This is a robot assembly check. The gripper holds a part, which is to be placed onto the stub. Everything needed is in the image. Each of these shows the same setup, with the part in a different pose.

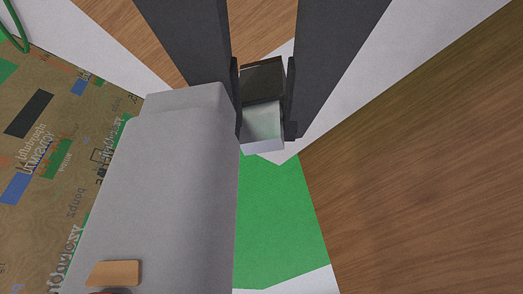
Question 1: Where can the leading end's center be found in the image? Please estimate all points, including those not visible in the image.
x=193, y=104
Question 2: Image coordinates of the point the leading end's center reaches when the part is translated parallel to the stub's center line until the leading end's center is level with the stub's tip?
x=194, y=102

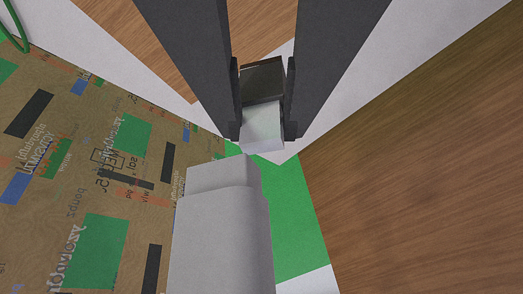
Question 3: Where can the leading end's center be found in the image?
x=224, y=168
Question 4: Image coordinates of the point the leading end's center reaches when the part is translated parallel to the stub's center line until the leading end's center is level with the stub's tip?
x=227, y=152

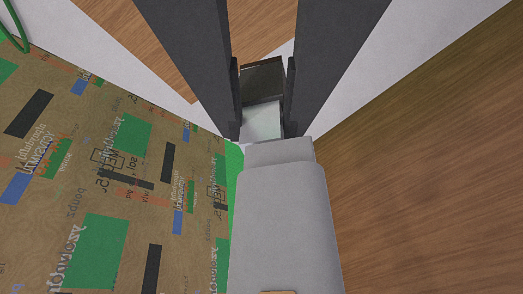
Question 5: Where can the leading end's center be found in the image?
x=281, y=152
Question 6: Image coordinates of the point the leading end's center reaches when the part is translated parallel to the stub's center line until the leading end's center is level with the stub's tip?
x=280, y=145

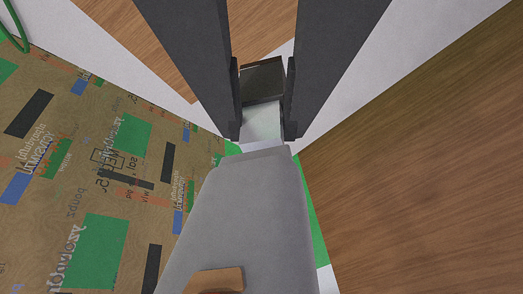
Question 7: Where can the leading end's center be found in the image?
x=259, y=168
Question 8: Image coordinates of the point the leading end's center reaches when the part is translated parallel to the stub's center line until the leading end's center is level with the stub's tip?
x=260, y=143

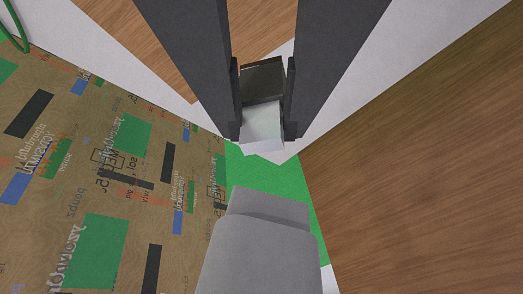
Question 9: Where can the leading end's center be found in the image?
x=265, y=208
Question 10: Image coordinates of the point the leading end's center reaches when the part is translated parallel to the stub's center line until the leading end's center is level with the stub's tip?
x=266, y=149

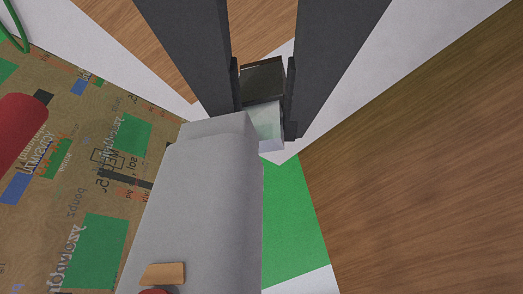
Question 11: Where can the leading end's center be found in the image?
x=221, y=131
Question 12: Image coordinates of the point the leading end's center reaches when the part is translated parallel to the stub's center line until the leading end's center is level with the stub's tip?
x=221, y=130

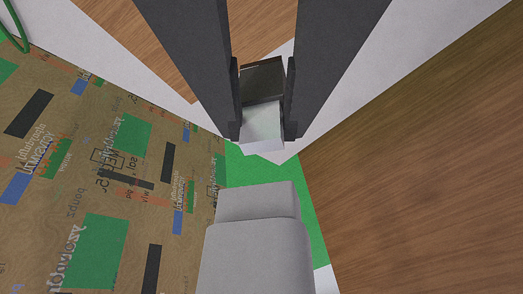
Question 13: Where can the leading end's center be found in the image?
x=260, y=195
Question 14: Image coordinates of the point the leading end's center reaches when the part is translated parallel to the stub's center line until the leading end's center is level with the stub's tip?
x=261, y=147

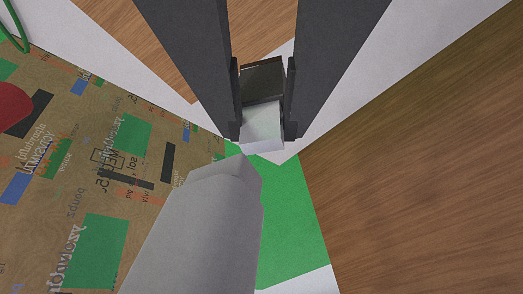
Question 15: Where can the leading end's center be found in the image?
x=225, y=175
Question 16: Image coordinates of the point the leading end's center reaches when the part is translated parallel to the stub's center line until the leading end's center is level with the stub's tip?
x=229, y=152
